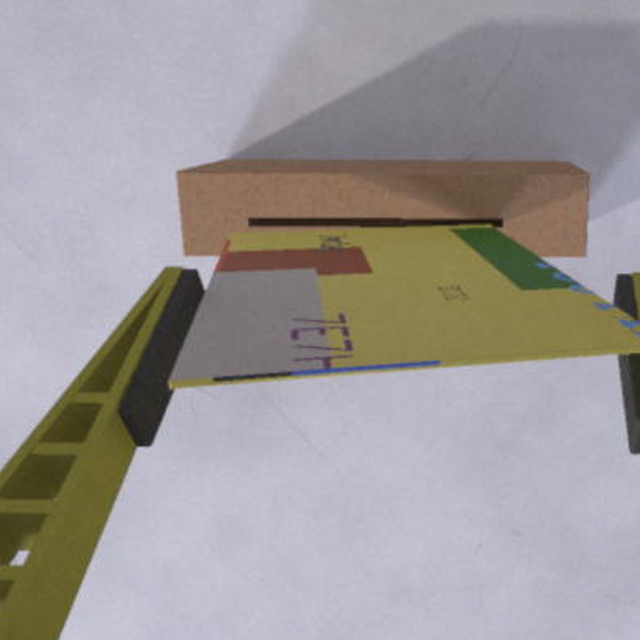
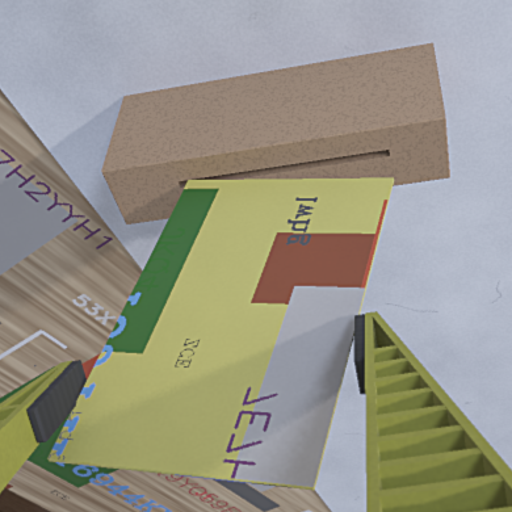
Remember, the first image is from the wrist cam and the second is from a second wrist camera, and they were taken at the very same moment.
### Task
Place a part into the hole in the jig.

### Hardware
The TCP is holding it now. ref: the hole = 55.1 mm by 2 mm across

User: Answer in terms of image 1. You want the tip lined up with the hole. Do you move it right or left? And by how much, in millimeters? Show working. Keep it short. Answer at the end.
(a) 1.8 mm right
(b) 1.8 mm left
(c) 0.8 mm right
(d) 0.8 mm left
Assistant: Tip at (365, 230), hole at (376, 222)
Gap along the axis ≈ 5.9 mm
Pushed straight in, it lands at (368, 226)
Its miss has a component of 8.2 px left
Scale that way ≈ 4.63 px/mm
Offset = 8.2 / 4.63 = 1.8 mm
=> a
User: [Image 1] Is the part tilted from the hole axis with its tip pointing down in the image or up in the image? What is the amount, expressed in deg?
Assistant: 1 degree up
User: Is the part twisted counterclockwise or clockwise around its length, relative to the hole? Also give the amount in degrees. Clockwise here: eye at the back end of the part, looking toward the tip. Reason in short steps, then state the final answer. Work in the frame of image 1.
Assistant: Across its tip, its midline runs from (237, 234) to (483, 226)
Matched to the hole, that would run from (237, 234) to (483, 226)
So it's rolled about 0°
=> 0 degrees
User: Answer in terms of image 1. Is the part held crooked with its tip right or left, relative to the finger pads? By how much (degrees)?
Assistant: 16 degrees left
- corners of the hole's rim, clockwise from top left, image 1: (249, 217), (501, 218), (501, 227), (250, 226)
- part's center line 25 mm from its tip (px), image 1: (378, 253)
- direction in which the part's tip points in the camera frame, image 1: [-0.25, -0.26, 0.93]
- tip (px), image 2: (287, 179)
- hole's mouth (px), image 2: (282, 169)
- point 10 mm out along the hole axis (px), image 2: (280, 193)
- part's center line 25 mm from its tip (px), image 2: (261, 248)
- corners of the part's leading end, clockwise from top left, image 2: (193, 179), (388, 177), (388, 180), (194, 182)
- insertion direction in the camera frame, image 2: [0.02, -0.75, 0.66]
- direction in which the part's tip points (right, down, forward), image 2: [0.23, -0.75, 0.61]
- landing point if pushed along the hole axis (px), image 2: (288, 165)
